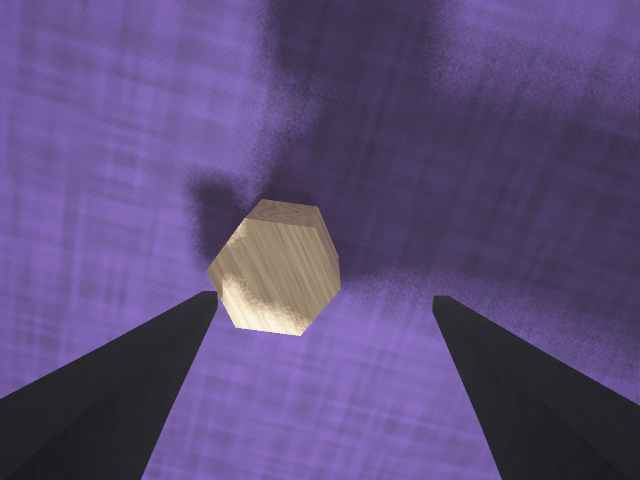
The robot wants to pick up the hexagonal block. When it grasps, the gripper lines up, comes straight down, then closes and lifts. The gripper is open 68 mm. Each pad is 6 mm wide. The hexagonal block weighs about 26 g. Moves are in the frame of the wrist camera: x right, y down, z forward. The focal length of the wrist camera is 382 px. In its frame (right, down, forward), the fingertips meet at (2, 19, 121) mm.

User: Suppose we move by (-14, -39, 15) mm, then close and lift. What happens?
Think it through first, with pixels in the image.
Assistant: Open fingertips: (189, 183) and (380, 186)
Their height above the table: 15 mm
Way in: clear.
Between the pads: nothing. They close 5 mm to the side of it.
Answer: The fingers miss it, and close on air.
